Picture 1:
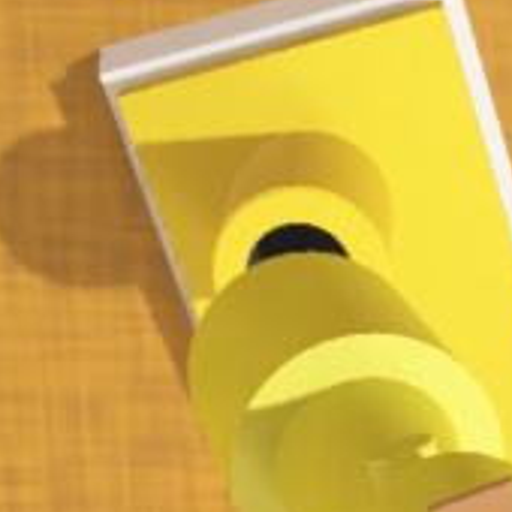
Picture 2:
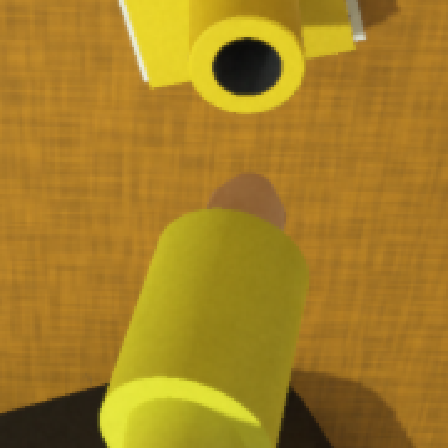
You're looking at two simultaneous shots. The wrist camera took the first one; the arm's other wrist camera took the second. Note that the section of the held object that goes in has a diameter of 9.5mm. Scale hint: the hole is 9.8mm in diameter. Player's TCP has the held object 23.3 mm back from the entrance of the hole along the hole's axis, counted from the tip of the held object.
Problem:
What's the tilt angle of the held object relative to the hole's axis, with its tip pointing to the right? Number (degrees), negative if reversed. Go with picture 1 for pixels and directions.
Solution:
-11.0
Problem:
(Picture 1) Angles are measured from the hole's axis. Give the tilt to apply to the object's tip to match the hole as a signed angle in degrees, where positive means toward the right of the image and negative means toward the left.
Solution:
+11.0°
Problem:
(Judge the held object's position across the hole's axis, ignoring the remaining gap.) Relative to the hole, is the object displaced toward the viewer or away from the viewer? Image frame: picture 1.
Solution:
Toward the viewer
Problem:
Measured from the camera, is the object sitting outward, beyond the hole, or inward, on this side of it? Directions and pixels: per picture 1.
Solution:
Inward
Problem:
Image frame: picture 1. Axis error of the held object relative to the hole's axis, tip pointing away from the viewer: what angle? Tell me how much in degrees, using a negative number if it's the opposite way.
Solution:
5.9
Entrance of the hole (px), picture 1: (300, 274)
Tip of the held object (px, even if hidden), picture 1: (281, 325)
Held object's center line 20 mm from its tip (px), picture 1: (323, 392)
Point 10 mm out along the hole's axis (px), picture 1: (294, 307)
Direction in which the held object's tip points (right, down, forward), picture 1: [-0.32, -0.35, 0.88]
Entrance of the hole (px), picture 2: (247, 67)
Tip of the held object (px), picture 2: (252, 189)
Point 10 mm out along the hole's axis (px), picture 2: (249, 109)
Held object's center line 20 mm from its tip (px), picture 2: (220, 308)
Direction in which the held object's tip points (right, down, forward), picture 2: [0.27, -0.53, 0.81]
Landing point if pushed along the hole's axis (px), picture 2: (246, 82)
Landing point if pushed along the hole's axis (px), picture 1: (297, 247)
